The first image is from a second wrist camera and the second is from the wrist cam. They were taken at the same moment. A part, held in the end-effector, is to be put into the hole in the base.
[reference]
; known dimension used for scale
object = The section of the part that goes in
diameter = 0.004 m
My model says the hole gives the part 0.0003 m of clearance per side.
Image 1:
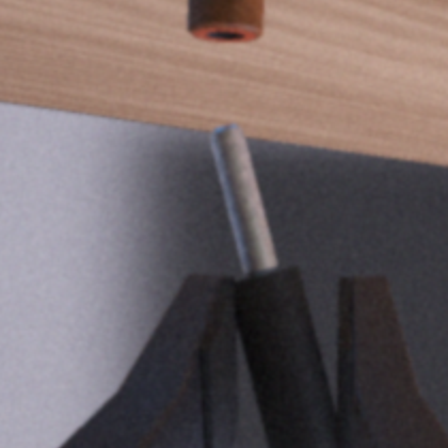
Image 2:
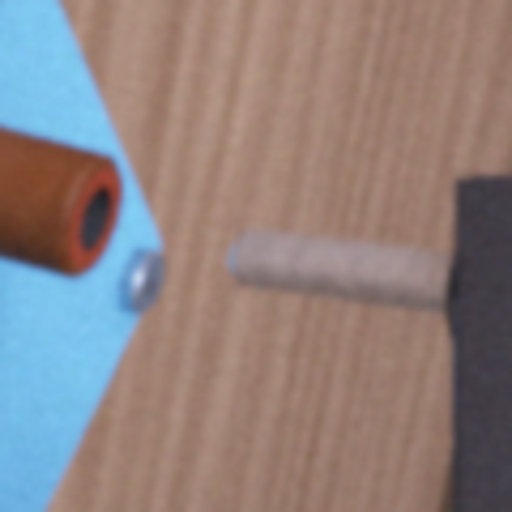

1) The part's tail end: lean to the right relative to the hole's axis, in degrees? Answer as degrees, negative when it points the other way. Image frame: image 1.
15

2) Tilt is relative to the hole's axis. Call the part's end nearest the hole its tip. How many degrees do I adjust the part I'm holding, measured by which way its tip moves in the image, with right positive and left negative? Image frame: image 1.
15°
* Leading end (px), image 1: (224, 127)
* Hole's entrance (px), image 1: (225, 35)
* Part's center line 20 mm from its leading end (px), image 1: (266, 291)
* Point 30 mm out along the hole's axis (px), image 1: (222, 288)
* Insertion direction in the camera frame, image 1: [0.01, -1.00, 0.01]
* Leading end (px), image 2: (240, 257)
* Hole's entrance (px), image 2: (95, 218)
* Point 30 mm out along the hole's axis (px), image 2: (505, 332)
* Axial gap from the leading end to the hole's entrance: 10.9 mm
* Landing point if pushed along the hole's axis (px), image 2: (95, 216)
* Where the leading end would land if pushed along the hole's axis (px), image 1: (225, 35)

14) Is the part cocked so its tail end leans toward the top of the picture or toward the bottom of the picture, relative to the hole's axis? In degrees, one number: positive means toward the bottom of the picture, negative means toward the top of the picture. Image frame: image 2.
-7
